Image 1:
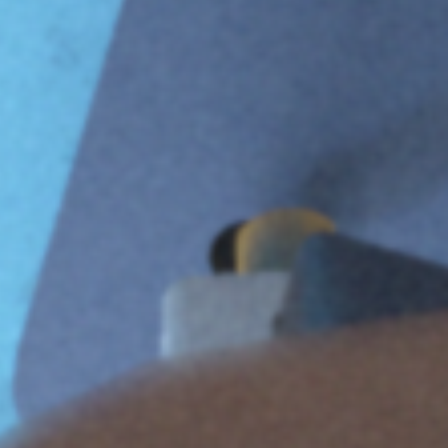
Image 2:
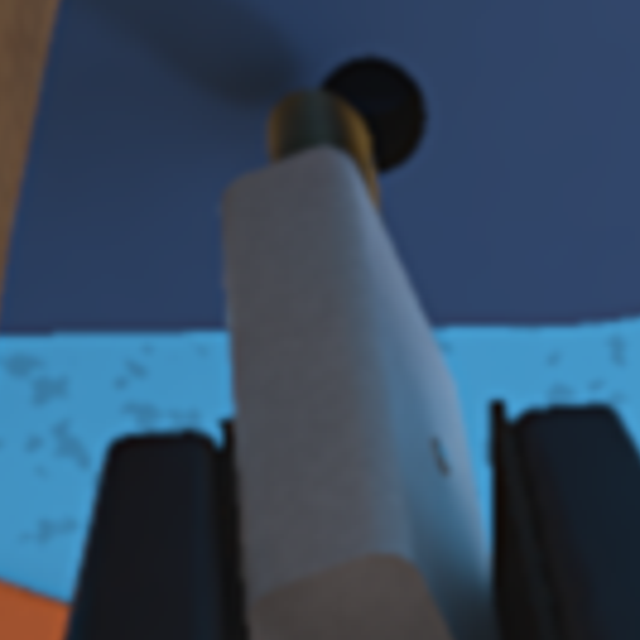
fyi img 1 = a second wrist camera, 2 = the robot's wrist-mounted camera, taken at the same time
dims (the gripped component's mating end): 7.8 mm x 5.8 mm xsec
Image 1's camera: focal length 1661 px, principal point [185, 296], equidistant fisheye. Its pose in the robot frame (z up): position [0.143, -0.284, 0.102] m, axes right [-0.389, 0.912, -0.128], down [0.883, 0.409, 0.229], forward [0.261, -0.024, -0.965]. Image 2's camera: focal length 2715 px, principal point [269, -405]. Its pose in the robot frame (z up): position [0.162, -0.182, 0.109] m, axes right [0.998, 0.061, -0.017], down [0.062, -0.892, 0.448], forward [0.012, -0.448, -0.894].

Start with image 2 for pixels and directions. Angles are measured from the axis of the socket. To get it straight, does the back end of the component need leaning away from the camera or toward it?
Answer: Away from the camera
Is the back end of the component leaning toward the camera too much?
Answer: Yes
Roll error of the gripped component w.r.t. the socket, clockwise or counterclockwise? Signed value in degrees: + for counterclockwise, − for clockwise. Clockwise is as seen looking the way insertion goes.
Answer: 20.1
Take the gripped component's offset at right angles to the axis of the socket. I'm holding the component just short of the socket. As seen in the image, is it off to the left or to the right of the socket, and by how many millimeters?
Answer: To the left, 3 mm
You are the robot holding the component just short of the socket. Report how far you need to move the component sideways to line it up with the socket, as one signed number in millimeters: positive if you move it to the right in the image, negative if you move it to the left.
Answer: +3 mm
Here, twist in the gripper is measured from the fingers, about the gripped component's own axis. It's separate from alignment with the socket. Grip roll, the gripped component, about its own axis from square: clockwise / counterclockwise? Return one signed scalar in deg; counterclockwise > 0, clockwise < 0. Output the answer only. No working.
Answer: 20.1
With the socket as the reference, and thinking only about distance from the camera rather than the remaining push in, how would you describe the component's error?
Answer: Closer to the camera than the target
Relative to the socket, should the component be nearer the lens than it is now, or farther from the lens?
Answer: Farther
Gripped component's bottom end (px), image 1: [288, 243]
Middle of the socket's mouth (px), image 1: [264, 264]
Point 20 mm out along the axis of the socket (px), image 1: [239, 327]
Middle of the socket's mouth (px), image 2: [369, 116]
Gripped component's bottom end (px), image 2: [318, 143]
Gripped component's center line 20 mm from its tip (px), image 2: [344, 332]
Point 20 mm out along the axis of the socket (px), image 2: [375, 346]
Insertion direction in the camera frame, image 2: [0.02, -0.45, 0.89]
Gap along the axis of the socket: 4 mm
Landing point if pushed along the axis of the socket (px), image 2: [318, 100]
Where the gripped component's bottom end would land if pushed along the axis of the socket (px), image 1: [292, 232]
